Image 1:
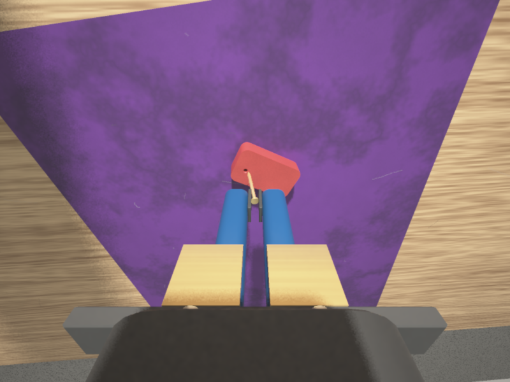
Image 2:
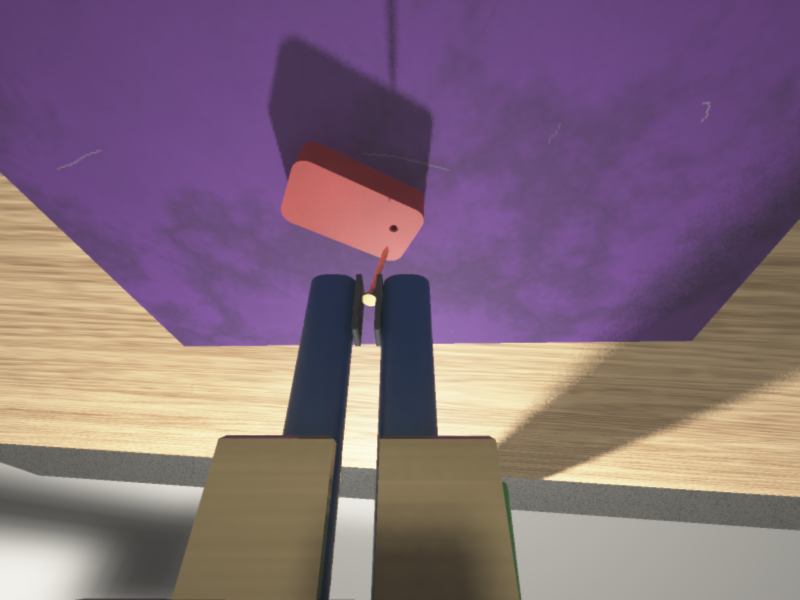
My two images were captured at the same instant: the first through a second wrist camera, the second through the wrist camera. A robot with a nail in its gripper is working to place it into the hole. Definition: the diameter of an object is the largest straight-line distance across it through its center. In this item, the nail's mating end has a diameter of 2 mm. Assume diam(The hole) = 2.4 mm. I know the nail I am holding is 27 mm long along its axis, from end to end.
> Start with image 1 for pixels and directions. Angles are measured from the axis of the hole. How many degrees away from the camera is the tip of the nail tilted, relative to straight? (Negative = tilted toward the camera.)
-6.8°
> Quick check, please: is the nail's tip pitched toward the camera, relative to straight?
Yes
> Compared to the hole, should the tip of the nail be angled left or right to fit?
Right.
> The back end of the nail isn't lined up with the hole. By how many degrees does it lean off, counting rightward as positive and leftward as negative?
+5.4°
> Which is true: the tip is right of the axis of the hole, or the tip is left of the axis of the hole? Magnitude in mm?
Right, 1.7 mm
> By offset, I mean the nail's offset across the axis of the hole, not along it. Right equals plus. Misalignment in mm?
1.7 mm
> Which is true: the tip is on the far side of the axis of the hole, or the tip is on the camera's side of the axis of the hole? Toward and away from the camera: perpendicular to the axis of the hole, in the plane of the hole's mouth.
Camera's side
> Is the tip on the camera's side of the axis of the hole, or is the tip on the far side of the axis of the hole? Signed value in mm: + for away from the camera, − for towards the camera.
-2.8
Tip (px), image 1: (248, 171)
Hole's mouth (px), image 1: (245, 170)
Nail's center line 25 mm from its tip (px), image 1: (254, 198)
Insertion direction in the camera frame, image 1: [-0.06, -0.59, 0.80]
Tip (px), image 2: (387, 246)
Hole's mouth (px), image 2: (393, 228)
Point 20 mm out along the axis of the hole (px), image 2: (388, 269)
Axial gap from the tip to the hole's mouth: 6.0 mm
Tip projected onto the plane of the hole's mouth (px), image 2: (389, 234)
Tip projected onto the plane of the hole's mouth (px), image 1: (247, 167)
